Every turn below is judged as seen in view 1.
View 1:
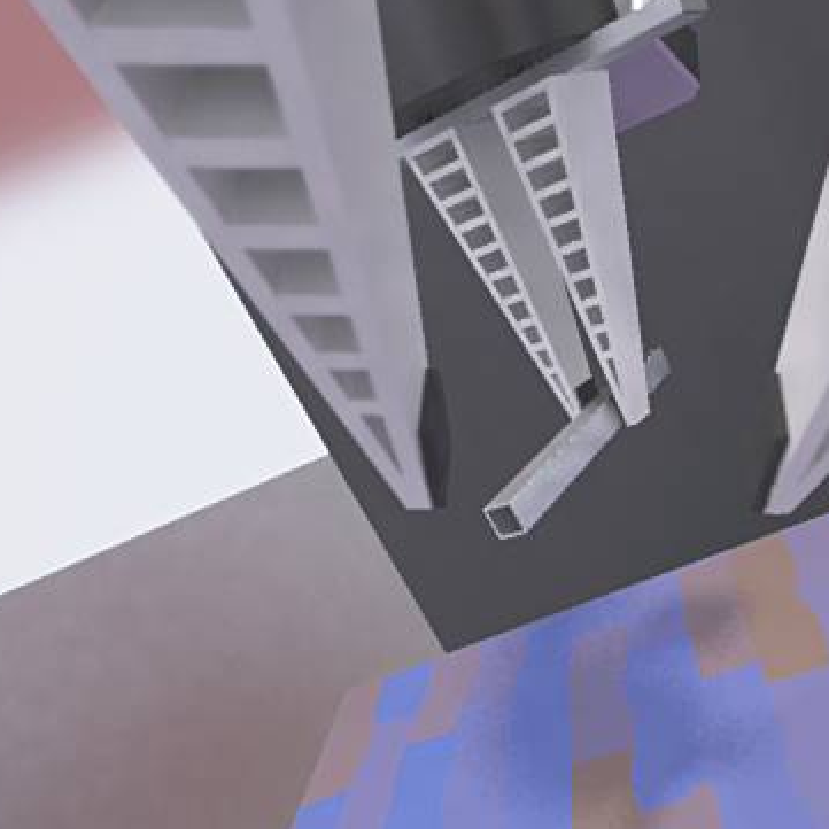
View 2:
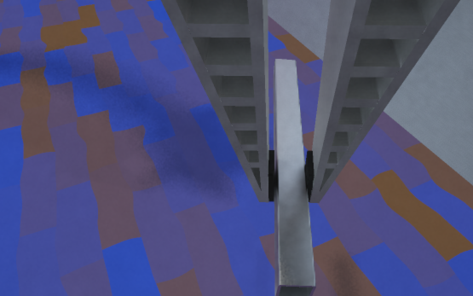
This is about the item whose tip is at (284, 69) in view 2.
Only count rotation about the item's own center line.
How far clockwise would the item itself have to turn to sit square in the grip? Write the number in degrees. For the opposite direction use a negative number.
5

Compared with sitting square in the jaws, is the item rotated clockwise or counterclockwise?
counterclockwise
